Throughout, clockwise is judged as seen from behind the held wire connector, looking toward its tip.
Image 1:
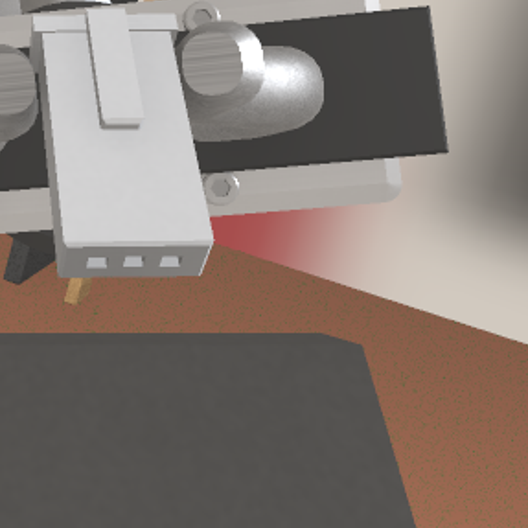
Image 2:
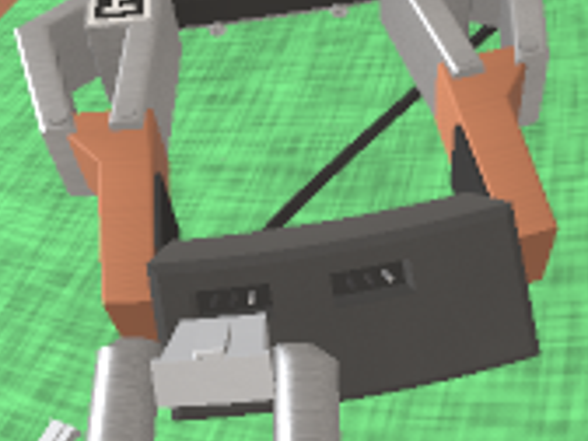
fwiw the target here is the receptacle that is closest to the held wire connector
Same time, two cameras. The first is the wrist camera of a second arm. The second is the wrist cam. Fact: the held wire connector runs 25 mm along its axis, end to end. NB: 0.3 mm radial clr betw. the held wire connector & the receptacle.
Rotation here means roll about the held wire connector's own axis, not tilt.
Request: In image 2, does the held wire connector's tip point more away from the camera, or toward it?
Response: away
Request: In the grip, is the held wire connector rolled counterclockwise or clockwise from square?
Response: counterclockwise
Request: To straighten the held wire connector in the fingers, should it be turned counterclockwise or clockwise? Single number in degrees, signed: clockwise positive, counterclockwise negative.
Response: 7
